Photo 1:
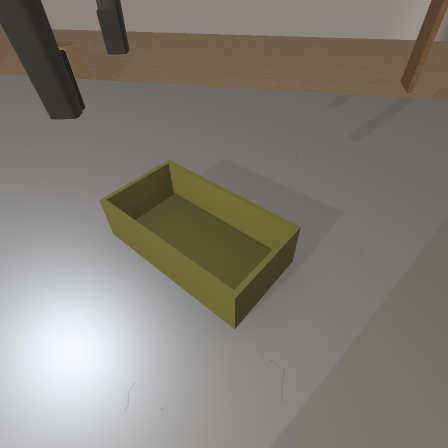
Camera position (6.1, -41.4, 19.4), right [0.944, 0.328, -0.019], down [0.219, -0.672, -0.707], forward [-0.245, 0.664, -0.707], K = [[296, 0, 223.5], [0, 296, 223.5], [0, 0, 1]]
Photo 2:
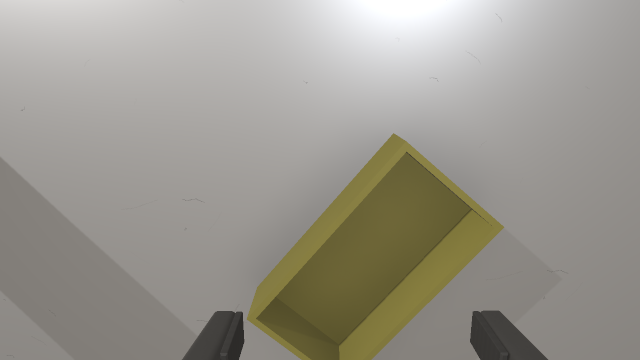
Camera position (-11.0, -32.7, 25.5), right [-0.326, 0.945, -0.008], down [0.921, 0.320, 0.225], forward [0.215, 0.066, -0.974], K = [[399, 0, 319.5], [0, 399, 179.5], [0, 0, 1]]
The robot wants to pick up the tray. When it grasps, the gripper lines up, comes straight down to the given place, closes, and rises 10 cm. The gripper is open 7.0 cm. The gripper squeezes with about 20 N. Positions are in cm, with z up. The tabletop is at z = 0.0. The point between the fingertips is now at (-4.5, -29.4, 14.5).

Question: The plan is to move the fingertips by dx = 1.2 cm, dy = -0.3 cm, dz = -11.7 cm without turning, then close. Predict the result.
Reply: It's held firmly, and lifts cleanly.
